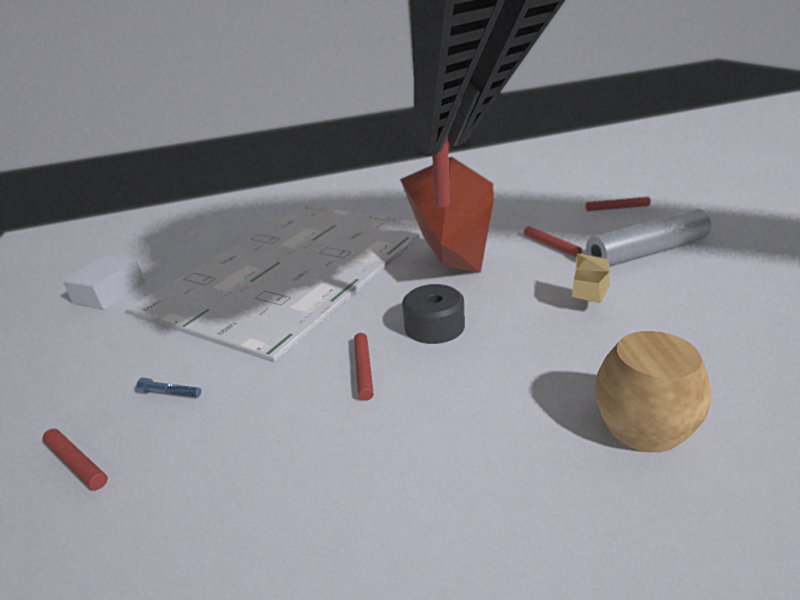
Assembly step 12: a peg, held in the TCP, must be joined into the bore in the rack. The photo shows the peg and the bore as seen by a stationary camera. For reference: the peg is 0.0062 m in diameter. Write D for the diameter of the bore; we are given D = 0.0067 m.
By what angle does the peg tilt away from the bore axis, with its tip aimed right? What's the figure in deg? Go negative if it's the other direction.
-1
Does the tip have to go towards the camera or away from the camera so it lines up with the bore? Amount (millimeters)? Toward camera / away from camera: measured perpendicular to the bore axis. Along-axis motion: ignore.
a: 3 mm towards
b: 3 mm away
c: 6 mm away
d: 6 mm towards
c
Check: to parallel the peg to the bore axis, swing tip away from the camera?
no
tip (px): (442, 204)
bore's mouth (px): (434, 298)
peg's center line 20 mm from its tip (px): (440, 155)
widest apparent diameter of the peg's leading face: 16 px
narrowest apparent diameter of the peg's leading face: 7 px
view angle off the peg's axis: 64°
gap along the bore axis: 47 mm
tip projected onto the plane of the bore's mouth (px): (447, 304)
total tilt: 5°
